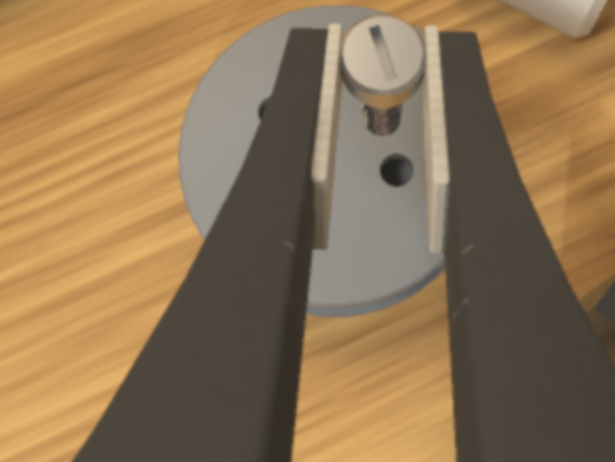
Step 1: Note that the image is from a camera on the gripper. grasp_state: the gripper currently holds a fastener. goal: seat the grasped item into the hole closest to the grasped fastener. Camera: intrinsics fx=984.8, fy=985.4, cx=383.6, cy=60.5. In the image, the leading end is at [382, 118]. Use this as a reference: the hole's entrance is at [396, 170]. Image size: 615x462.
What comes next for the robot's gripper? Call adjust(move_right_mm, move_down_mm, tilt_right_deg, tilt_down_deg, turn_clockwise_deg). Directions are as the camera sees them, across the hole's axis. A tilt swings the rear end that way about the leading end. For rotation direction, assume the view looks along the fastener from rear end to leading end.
adjust(3.1, -3.3, 0, 0, 0)
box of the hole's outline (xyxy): [379, 153, 413, 187]
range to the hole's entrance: 19.5 cm
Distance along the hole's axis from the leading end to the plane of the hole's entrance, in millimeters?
Unclear from nearly end-on: roughly 38 to 59 mm. A side view would help.
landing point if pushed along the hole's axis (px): [380, 186]
